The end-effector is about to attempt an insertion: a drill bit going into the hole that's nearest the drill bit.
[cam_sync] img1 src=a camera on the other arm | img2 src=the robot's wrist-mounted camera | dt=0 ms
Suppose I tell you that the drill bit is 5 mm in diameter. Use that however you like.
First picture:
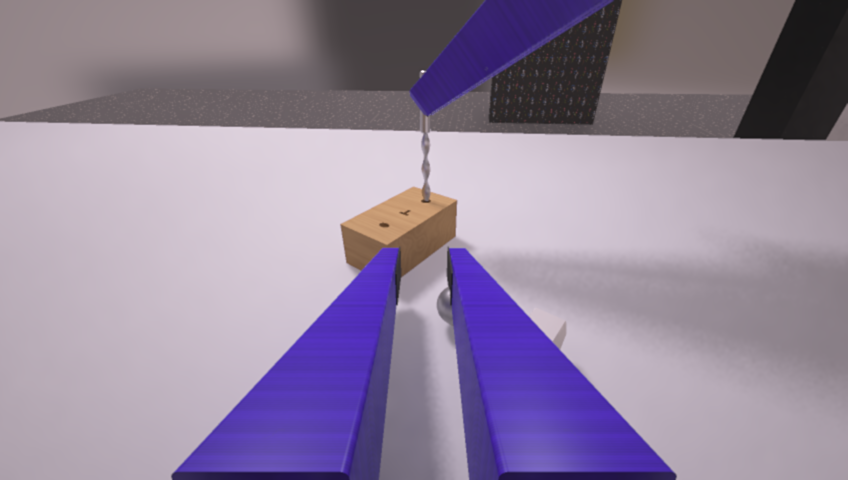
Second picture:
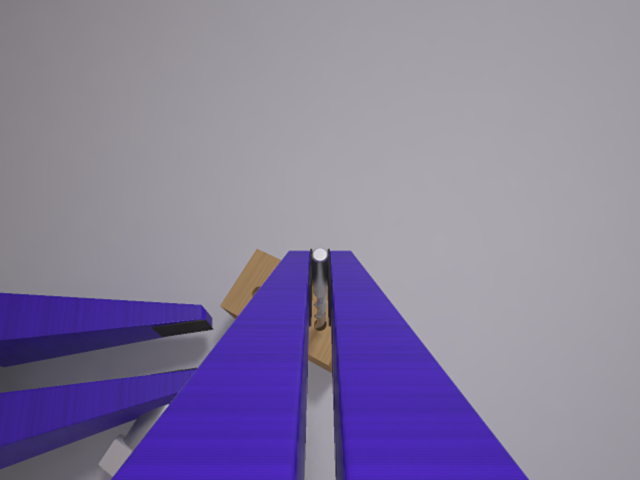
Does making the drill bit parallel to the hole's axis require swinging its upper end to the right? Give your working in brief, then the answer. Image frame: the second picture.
Leading end at (320, 324)
50 mm back along its center line: (320, 274)
If it were straight, that would be at (289, 280)
The difference has a component of 29.9 px to the right
At about 2.96 px/mm, that's 29.9 / 2.96 = 10.1 mm
Its upper end leans asin(10.1 / 50) = 12° that way, so its leading end points to the left
Final answer: no

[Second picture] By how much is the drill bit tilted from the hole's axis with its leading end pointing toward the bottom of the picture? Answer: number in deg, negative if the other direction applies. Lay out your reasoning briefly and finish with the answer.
Leading end at (320, 324)
50 mm back along its center line: (320, 274)
If it were straight, that would be at (289, 280)
The difference has a component of 4.1 px toward the top of the picture
At about 2.81 px/mm, that's 4.1 / 2.81 = 1.5 mm
Its upper end leans asin(1.5 / 50) = 2° that way, so its leading end points toward the bottom of the picture
Final answer: 2

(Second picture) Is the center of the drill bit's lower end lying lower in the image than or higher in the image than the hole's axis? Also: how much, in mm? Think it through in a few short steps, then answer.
Leading end at (320, 324), hole at (320, 324)
Gap along the axis ≈ 0.6 mm
Pushed straight in, it lands at (320, 324)
Its miss has a component of 0.3 px toward the bottom of the picture
Scale that way ≈ 2.29 px/mm
Offset = 0.3 / 2.29 = 0.1 mm
Final answer: lower, 0.1 mm
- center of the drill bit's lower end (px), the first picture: (426, 199)
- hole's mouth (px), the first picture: (425, 200)
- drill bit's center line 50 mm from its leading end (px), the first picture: (425, 103)
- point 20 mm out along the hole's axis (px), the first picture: (425, 166)
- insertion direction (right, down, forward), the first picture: [0.01, 0.85, 0.53]
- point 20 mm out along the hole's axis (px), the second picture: (309, 309)
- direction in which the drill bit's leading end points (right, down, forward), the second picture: [0.00, 0.48, 0.87]
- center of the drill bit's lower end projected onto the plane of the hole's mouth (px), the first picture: (426, 200)
